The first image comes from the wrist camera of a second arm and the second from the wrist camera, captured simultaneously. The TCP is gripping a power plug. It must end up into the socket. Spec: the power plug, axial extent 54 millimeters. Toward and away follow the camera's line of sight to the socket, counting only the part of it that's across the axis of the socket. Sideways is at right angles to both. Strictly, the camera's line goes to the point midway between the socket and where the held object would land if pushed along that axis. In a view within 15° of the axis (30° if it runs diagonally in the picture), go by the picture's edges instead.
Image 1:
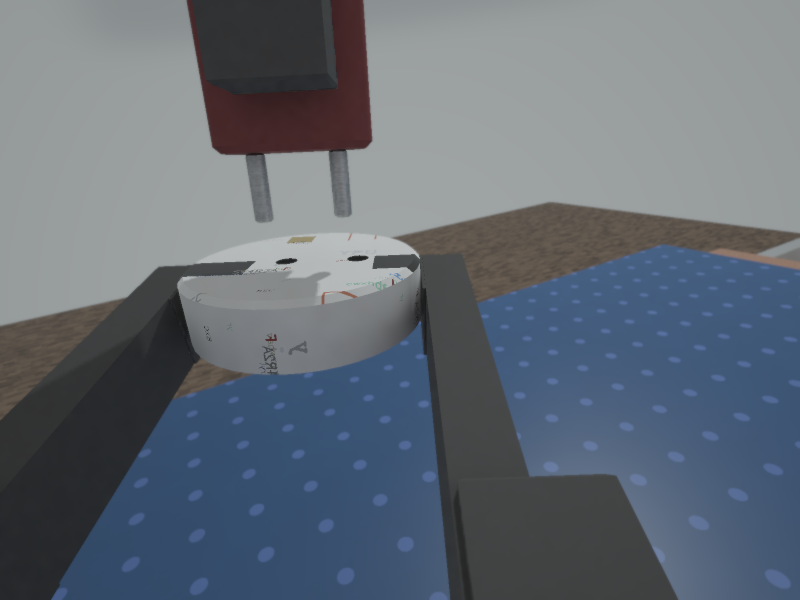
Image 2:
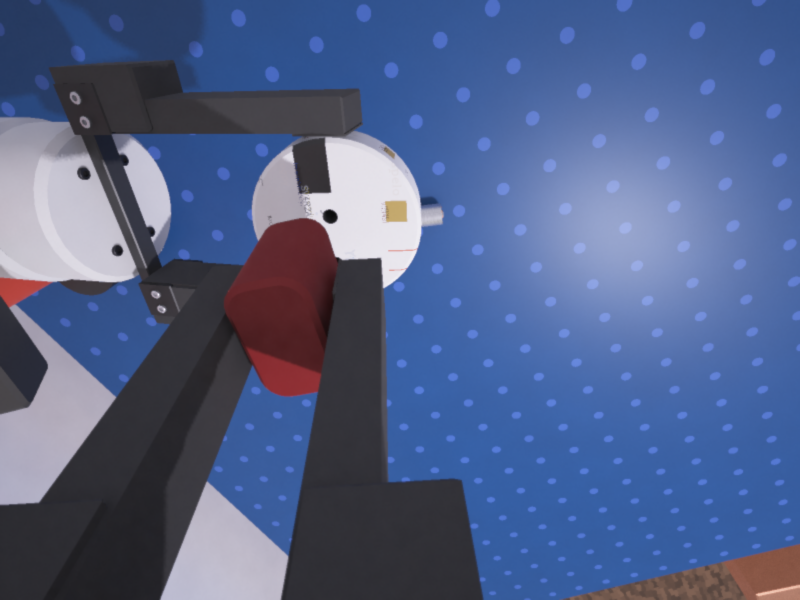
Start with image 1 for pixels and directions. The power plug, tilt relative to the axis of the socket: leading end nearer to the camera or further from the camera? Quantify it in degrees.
nearer, 4 degrees
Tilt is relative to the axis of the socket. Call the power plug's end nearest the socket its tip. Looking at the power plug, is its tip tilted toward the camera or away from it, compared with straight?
toward
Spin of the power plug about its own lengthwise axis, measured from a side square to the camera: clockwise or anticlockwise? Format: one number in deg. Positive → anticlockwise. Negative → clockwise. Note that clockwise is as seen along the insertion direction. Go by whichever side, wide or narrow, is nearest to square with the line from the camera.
-4
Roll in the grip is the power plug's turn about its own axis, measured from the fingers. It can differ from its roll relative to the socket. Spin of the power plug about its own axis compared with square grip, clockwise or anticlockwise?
anticlockwise
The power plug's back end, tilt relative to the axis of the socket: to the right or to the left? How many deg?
right, 1 degree
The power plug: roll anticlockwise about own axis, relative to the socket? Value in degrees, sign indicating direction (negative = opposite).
9
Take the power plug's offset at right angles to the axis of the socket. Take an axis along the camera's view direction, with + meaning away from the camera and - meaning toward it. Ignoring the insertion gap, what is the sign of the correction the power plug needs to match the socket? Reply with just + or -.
+
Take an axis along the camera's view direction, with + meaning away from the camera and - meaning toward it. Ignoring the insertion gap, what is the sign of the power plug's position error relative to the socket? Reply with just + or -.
-
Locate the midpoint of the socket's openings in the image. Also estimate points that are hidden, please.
(322, 259)
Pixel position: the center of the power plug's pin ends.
(304, 219)
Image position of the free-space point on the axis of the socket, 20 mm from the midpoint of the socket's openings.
(313, 182)
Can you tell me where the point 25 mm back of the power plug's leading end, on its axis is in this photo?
(291, 108)
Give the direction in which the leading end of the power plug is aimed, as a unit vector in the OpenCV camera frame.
[0.05, 0.95, 0.31]
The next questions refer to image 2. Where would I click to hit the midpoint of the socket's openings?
(333, 240)
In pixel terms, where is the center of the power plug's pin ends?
(314, 249)
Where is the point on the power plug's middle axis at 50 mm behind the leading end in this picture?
(287, 334)
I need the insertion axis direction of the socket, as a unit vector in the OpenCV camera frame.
[0.03, -0.53, 0.85]
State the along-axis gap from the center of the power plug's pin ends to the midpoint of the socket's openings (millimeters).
11.8 mm
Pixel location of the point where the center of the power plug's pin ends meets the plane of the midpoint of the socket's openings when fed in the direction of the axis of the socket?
(320, 235)
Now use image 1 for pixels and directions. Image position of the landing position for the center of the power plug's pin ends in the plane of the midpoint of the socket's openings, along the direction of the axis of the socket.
(310, 265)
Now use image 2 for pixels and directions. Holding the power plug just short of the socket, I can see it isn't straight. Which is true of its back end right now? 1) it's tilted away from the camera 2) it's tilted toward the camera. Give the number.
2
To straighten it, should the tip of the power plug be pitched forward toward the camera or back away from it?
The tip should be pitched forward toward the camera.
